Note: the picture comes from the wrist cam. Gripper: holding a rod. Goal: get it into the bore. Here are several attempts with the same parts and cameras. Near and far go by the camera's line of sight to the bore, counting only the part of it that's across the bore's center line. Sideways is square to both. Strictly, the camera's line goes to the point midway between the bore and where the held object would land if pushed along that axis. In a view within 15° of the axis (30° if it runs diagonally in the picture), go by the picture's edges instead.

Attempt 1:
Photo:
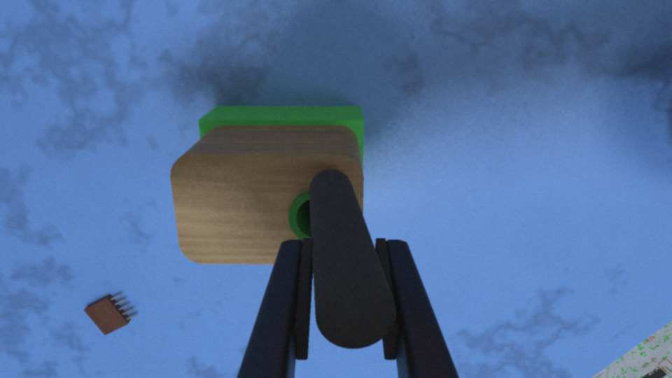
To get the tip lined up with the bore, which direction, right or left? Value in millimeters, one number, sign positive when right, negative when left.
-3

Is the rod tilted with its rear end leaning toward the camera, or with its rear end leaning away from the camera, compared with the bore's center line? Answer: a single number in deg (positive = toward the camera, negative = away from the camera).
3.8

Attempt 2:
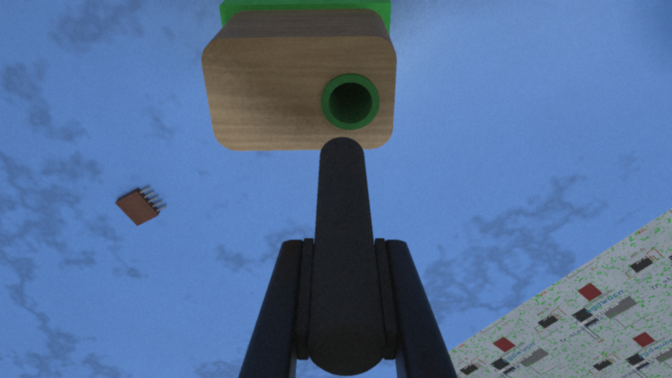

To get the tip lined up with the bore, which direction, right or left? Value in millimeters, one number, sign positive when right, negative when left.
3

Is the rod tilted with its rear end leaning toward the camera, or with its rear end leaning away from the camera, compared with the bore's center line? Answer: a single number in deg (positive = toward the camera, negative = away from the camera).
0.0

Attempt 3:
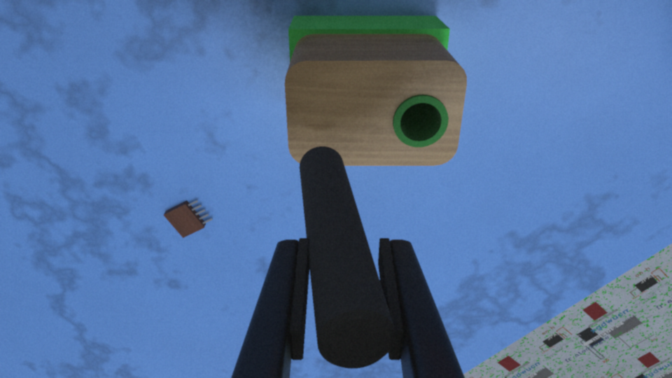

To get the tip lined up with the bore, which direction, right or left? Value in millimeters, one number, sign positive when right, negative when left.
35

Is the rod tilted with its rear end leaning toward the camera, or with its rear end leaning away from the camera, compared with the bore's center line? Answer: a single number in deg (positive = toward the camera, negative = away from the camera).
1.0

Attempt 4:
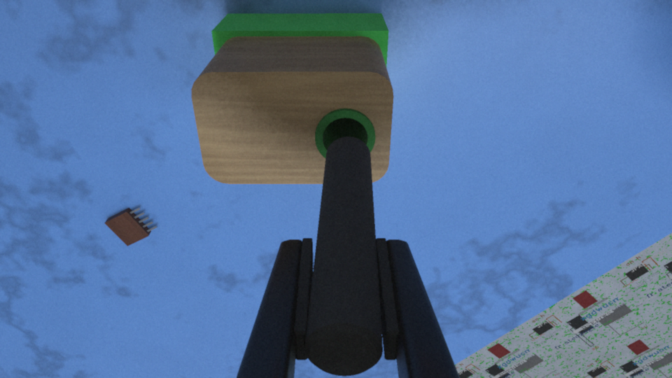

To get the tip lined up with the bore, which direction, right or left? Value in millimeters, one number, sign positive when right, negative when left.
-1

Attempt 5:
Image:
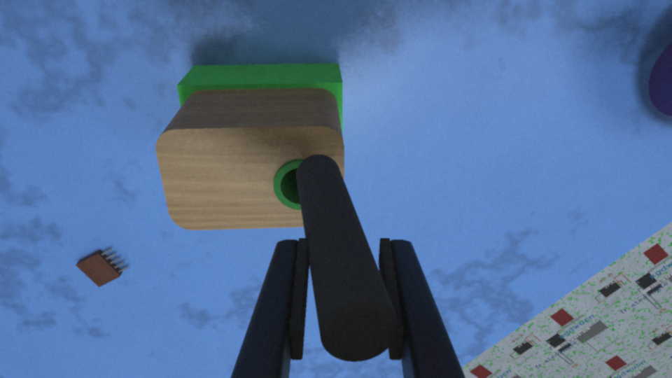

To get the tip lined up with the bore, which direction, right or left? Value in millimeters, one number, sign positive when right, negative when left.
-5

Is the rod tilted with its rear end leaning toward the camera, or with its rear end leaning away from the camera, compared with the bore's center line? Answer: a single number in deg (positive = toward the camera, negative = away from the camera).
5.4

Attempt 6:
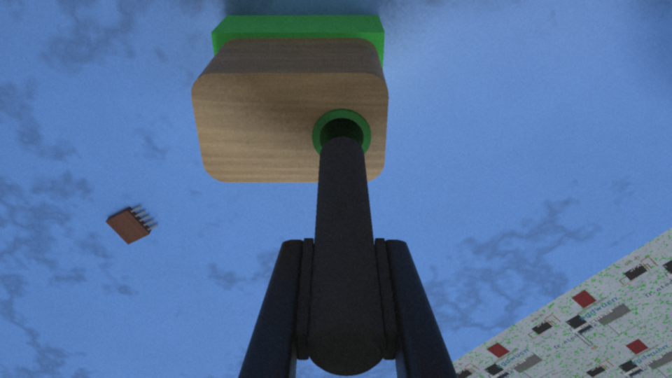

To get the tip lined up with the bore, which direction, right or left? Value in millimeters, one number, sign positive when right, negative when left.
0

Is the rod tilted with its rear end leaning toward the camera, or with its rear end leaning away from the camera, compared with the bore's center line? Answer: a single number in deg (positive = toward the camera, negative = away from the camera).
0.0

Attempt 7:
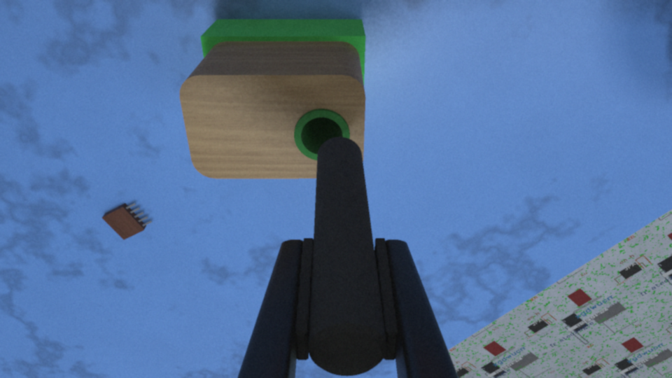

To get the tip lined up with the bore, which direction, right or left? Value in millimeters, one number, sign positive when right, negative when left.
-6

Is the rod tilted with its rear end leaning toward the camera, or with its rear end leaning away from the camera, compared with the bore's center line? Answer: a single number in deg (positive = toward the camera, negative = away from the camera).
0.0

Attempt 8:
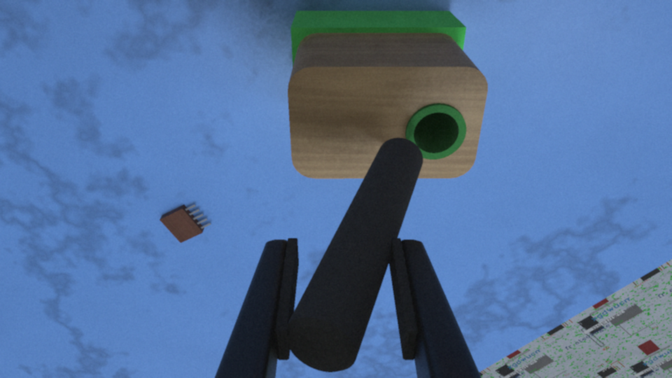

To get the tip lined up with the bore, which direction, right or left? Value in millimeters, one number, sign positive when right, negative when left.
12
